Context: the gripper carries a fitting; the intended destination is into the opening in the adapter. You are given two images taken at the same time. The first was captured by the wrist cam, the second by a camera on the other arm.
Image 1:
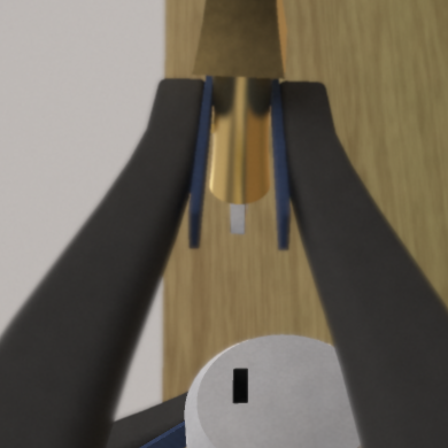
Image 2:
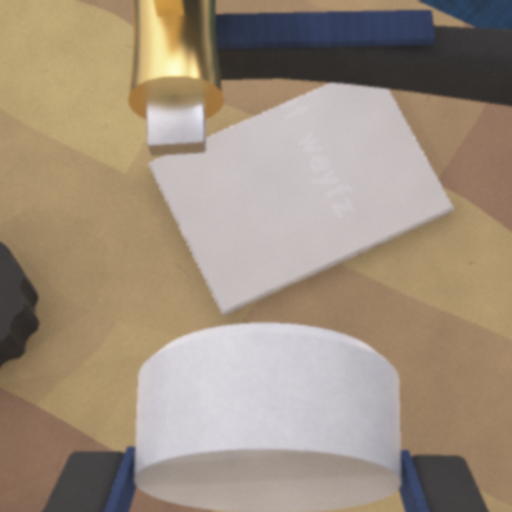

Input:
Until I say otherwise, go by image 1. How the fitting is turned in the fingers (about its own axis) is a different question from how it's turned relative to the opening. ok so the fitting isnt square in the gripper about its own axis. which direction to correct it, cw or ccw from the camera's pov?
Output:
ccw

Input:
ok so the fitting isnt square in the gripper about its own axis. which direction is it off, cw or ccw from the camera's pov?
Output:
cw

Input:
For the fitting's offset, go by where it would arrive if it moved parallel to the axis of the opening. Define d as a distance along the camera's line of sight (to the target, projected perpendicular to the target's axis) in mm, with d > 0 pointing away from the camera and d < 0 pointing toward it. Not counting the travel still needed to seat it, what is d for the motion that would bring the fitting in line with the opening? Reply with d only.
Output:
-10

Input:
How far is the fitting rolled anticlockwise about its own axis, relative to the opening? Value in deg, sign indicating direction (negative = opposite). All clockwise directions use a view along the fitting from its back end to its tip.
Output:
-3

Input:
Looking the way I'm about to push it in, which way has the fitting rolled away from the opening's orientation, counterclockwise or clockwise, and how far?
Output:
Clockwise, 3°.

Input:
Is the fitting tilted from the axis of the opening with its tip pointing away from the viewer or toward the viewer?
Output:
toward

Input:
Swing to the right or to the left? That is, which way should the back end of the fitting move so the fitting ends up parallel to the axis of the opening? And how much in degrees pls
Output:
left, 2°

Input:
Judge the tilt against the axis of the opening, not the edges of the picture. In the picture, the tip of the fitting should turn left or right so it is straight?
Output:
right

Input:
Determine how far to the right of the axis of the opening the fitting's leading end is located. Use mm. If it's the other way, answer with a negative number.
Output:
0

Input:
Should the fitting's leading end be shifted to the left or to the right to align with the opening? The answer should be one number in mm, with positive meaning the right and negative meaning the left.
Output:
0
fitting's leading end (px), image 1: (239, 221)
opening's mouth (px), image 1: (240, 385)
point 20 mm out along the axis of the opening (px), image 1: (238, 299)
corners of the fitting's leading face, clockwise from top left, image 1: (233, 209), (247, 209), (245, 235), (229, 234)
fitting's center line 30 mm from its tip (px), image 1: (242, 61)
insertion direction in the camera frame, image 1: [0.01, 0.88, 0.47]
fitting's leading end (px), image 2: (177, 149)
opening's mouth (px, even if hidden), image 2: (246, 346)
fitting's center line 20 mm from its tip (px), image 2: (174, 27)
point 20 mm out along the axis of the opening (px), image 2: (248, 207)
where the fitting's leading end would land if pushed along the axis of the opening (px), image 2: (170, 346)
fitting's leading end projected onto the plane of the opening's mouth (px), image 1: (241, 344)

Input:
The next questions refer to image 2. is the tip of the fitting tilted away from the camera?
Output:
no

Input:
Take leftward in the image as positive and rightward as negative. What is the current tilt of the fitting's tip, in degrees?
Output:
-3°

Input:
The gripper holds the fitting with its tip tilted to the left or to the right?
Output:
The tip is tilted to the right.
